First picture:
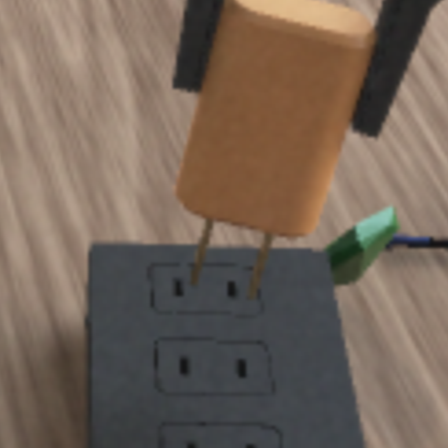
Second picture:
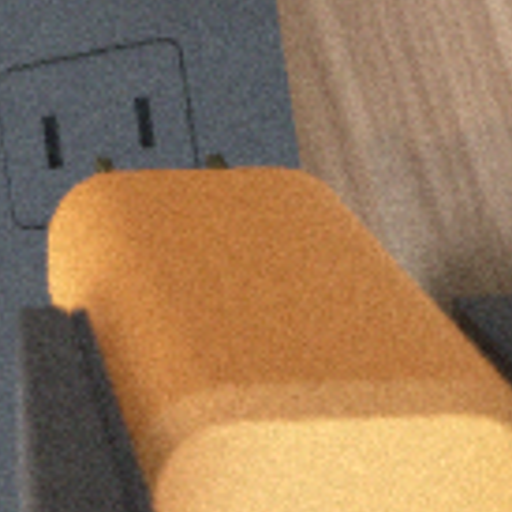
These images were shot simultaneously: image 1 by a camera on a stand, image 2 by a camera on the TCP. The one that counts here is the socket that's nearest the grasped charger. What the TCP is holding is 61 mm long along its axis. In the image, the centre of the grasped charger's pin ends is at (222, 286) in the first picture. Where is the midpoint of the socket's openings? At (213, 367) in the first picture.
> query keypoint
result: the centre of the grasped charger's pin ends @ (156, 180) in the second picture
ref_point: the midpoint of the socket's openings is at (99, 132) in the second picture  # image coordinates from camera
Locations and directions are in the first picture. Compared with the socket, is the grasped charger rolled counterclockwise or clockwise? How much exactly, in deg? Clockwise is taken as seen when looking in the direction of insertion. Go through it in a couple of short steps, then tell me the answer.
Across its leading end, its midline runs from (190, 278) to (254, 294)
Matched to the socket, that would run from (190, 281) to (254, 292)
So it's rolled about 8° clockwise
=> Clockwise, 8 degrees
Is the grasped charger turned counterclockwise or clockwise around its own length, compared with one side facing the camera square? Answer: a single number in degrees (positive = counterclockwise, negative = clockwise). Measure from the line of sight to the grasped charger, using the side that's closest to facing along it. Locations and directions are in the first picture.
5
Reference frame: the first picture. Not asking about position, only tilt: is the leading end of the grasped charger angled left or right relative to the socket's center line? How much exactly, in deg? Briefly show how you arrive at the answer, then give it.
Leading end at (222, 286)
50 mm back along its center line: (287, 63)
If it were straight, that would be at (248, 65)
The difference has a component of 38.0 px right
At about 5.15 px/mm, that's 38.0 / 5.15 = 7.4 mm
Its tail end leans asin(7.4 / 50) = 9° that way, so its leading end points left
=> Left, 9 degrees
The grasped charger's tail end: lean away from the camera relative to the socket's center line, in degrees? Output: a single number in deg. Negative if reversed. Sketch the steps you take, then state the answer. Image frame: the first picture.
If it were straight, the grasped charger would be seen about 57° from end-on
It's seen about 62° from end-on
Its tail end leans 62 - 57 = 5° farther from the camera, so its leading end points closer to the camera
=> 5
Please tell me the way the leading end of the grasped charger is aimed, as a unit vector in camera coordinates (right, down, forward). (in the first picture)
[-0.19, 0.74, 0.65]
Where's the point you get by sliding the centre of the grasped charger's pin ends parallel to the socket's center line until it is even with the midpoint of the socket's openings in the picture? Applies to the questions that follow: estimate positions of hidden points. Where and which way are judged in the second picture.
(99, 133)
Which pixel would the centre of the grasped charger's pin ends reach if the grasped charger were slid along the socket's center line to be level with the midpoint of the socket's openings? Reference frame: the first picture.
(213, 366)
